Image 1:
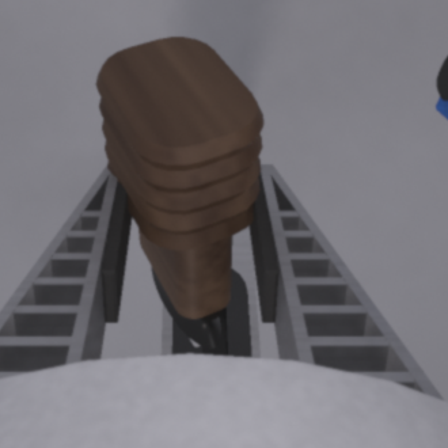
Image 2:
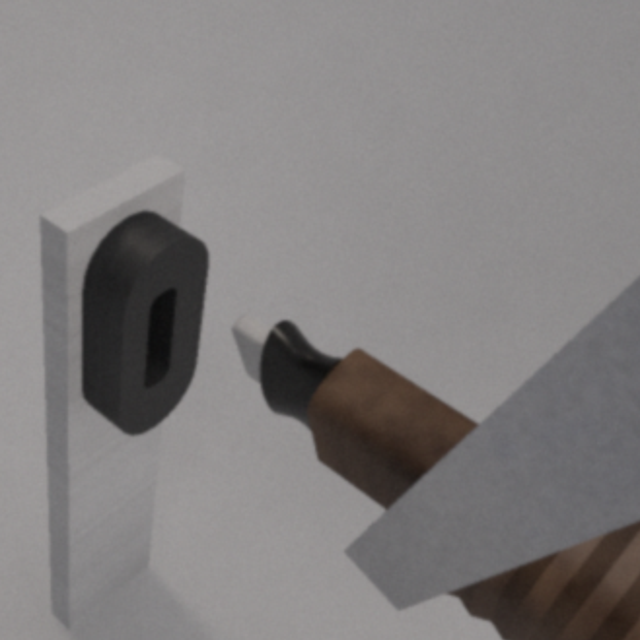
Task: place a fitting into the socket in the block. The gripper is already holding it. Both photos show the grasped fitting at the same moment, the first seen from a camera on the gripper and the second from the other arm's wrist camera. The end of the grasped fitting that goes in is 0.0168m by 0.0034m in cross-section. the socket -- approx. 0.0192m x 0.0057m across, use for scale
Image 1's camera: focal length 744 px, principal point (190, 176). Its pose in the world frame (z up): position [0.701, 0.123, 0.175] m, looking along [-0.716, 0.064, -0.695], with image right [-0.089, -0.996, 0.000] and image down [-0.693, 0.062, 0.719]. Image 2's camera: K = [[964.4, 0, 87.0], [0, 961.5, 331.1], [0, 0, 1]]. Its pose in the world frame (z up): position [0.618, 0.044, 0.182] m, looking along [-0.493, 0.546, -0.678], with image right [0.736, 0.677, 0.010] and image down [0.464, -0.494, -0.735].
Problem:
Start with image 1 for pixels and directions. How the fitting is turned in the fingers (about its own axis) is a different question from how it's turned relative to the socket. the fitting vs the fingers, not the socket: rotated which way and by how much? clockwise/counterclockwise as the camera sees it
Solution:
counterclockwise, 25.2°

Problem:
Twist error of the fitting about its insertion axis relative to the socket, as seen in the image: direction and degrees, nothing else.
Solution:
counterclockwise 25.2°

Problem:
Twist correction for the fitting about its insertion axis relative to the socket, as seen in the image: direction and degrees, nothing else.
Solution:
clockwise 25.2°

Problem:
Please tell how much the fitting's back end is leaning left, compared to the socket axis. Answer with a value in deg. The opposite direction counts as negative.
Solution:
0.8

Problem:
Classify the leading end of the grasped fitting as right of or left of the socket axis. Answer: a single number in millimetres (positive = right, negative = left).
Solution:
-6

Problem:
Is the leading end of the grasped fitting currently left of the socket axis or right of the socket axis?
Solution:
left

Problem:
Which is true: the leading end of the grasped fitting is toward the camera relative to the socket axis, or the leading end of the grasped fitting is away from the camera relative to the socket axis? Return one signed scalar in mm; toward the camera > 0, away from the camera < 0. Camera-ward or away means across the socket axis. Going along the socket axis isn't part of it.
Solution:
3
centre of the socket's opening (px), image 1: (214, 333)
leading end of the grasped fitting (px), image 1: (185, 316)
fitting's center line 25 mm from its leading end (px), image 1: (182, 239)
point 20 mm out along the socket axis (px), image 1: (216, 281)
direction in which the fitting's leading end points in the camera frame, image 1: [0.02, 0.72, 0.70]
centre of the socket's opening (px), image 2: (160, 340)
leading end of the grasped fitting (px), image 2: (246, 344)
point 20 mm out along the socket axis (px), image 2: (262, 412)
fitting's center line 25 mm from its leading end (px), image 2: (390, 443)
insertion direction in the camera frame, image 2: [-0.68, -0.50, 0.54]
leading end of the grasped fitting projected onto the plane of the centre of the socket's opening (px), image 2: (191, 307)
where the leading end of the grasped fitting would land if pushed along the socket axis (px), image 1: (186, 343)
